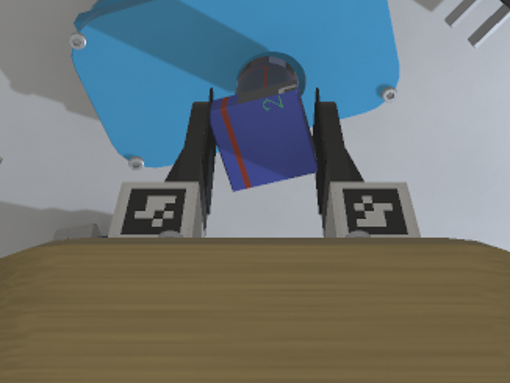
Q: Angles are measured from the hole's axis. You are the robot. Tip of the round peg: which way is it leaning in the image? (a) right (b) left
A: a
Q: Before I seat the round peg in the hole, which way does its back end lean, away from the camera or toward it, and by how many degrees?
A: Toward the camera, by 9 degrees.
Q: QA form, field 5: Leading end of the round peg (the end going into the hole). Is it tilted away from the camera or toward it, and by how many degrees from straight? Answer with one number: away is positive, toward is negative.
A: 9°
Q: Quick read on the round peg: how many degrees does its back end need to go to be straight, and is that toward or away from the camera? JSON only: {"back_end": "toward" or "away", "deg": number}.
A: {"back_end": "away", "deg": 9}
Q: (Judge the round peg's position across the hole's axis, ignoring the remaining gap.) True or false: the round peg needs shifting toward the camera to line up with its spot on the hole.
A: False
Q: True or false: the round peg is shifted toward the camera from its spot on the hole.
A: True
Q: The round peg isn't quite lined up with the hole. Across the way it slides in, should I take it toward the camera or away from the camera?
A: away
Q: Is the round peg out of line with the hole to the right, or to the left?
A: left
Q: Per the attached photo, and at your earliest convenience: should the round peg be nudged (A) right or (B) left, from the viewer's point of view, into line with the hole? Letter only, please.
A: A
